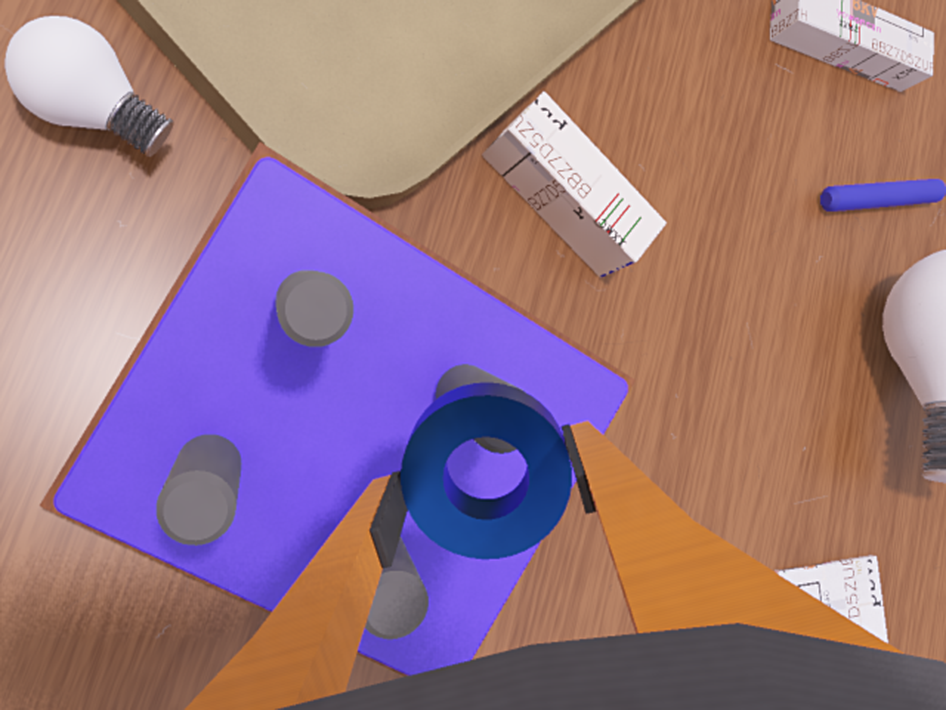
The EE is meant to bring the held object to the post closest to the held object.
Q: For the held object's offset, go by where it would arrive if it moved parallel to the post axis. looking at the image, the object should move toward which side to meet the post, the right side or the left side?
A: the right side
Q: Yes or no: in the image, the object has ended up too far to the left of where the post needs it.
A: Yes
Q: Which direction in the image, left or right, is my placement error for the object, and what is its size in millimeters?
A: Left, 8.1 mm
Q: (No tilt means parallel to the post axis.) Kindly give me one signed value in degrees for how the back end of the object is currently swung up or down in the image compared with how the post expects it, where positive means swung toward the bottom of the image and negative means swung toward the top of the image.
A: +4°
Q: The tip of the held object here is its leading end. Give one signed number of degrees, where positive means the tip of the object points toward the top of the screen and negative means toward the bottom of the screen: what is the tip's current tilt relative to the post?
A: 4
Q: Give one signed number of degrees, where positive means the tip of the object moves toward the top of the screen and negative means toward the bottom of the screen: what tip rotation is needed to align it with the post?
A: -4
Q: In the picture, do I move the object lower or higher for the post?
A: Move it higher in the picture.
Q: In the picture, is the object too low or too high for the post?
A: It's too low in the picture.
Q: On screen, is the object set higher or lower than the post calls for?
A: lower
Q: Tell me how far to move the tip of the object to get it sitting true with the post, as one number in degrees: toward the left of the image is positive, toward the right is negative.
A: 16°
